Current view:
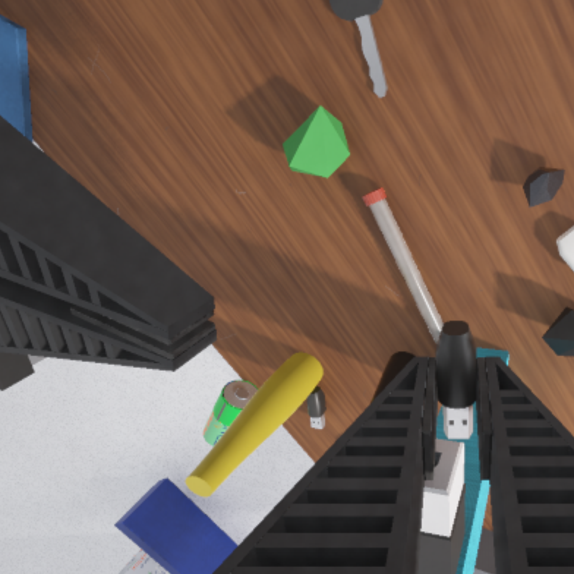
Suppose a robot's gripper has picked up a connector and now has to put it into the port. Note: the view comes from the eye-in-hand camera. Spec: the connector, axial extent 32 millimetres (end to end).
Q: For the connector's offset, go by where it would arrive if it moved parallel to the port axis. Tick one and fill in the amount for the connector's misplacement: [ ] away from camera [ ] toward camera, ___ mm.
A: Away from camera, 1.2 mm
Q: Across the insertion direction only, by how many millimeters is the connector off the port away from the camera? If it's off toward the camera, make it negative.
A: +1.2 mm
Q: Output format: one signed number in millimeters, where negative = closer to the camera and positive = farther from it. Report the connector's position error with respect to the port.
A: 1.2
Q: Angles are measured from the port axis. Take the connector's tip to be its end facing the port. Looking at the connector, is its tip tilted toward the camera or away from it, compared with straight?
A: toward
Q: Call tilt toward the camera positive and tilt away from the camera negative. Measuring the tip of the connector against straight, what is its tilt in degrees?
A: +2.7°
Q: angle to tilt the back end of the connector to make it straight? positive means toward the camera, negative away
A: +2.7°
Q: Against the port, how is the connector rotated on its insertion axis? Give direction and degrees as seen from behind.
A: Anticlockwise 12.1°
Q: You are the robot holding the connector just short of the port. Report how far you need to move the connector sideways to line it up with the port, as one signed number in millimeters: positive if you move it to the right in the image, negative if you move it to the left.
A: -9.7 mm
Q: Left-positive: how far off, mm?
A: -9.7 mm
